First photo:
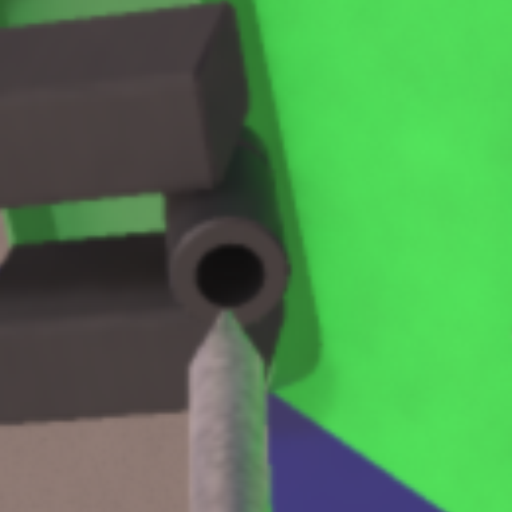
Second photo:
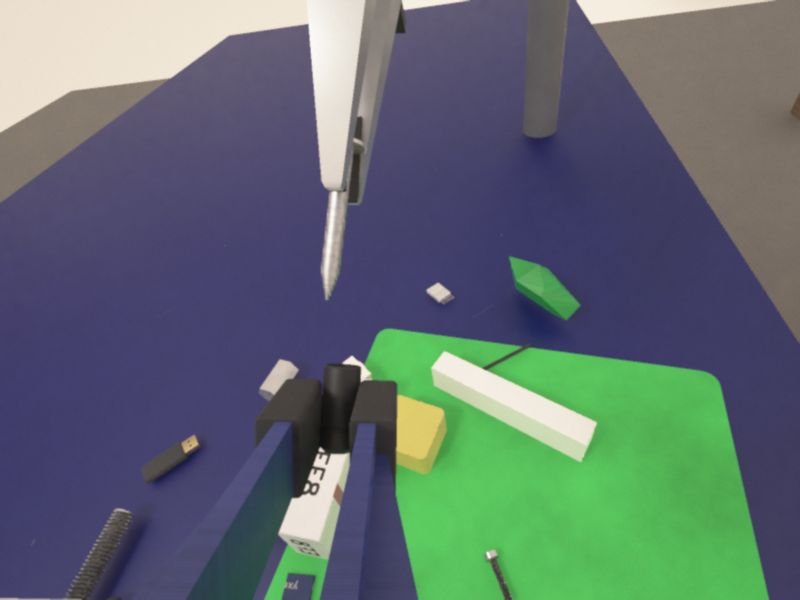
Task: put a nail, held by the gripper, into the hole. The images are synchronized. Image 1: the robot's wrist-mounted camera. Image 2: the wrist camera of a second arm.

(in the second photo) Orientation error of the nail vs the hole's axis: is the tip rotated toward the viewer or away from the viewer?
Away

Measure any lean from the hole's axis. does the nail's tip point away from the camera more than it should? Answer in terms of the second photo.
yes
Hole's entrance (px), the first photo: (230, 275)
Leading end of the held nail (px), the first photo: (226, 315)
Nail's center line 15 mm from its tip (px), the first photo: (228, 422)
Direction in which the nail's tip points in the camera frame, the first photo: [-0.01, -0.62, 0.78]
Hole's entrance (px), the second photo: (343, 365)
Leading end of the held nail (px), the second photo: (327, 299)
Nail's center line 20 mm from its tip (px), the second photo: (334, 230)
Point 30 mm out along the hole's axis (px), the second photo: (350, 261)
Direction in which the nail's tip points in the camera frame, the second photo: [-0.11, 0.99, 0.00]
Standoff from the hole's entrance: 18.4 mm
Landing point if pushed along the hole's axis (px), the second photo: (322, 364)
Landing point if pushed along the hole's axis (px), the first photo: (213, 214)

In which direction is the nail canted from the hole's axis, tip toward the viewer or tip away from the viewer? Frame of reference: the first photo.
Toward

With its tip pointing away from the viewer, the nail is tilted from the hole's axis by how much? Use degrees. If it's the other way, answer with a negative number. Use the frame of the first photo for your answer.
-3
